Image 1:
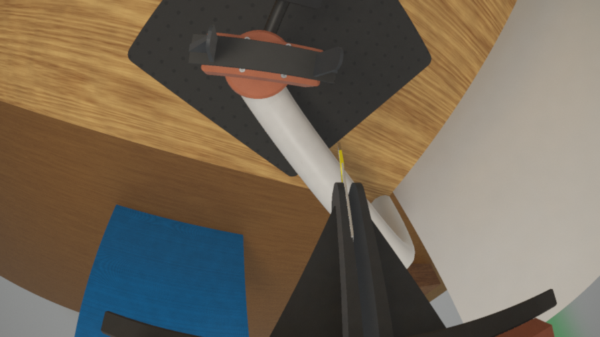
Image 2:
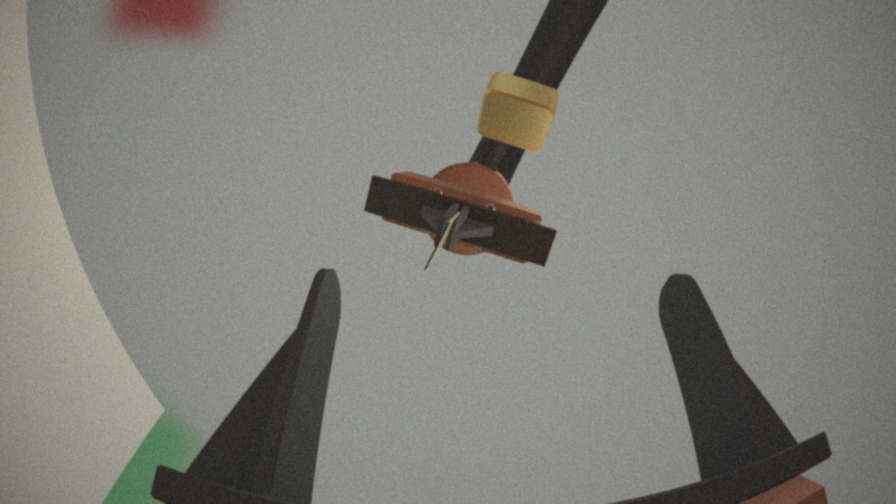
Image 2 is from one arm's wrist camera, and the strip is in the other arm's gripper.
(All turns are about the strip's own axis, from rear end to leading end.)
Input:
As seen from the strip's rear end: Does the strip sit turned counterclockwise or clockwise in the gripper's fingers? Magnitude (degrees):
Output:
counterclockwise, 12°
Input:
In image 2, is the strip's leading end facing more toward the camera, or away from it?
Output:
toward
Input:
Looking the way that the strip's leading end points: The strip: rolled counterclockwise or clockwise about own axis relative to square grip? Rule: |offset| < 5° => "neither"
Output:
counterclockwise
